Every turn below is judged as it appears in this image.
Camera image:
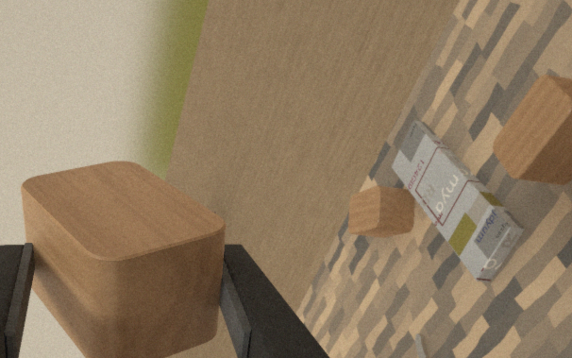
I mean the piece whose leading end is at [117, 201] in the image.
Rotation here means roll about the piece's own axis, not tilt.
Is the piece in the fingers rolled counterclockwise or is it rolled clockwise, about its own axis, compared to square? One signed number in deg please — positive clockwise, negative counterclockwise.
-26.0

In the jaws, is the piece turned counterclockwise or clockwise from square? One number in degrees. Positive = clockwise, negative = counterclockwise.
-26.0
